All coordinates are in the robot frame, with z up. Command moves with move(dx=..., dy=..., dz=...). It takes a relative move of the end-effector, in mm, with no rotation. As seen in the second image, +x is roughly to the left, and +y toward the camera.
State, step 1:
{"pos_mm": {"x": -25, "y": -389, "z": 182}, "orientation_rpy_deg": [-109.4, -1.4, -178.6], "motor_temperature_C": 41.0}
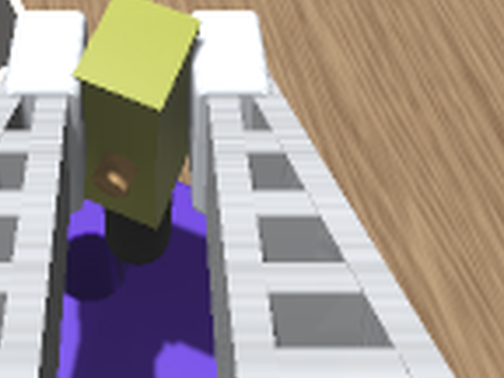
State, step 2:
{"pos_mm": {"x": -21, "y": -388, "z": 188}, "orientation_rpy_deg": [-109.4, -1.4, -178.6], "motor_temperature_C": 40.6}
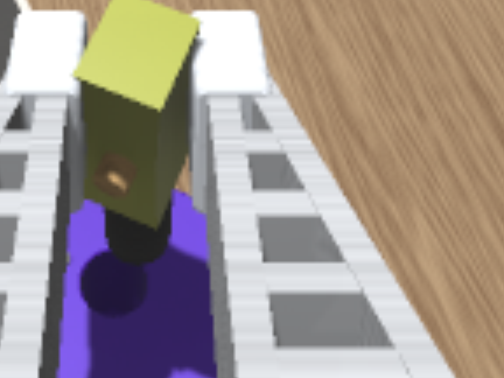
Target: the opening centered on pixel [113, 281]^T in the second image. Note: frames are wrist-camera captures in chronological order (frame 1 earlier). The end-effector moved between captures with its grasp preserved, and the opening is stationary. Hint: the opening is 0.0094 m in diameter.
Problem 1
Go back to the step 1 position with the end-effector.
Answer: move(dx=-4, dy=-1, dz=-6)

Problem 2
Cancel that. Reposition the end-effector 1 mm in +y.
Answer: move(dx=0, dy=1, dz=0)

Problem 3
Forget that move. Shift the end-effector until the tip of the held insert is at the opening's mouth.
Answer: move(dx=3, dy=4, dz=-7)
